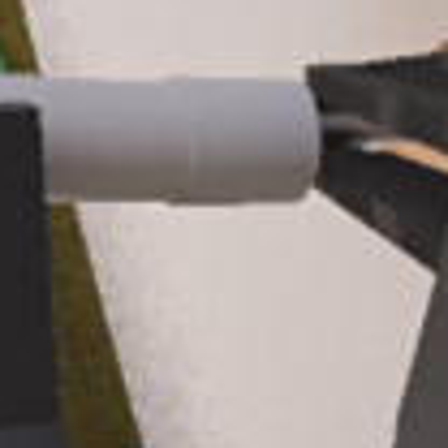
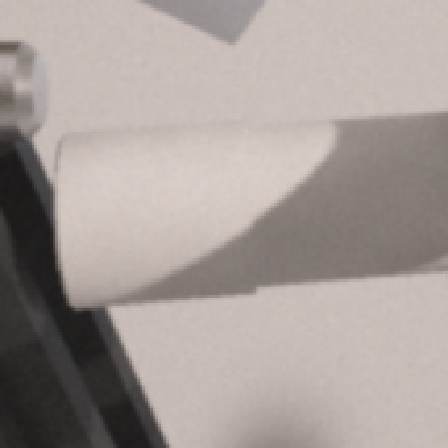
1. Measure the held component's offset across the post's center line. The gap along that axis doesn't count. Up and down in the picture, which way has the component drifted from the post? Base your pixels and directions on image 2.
Down

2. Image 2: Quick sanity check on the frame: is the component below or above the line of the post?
Below

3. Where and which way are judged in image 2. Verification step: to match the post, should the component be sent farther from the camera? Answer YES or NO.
NO

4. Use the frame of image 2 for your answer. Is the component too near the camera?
No

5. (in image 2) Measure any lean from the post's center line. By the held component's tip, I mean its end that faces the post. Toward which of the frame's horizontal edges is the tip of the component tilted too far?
Toward the bottom edge

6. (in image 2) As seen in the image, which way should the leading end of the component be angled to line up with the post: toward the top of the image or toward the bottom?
top

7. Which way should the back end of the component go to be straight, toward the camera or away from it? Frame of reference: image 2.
Toward the camera, by 2°.

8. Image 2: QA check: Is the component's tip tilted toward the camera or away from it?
The tip is tilted 2° toward the camera.
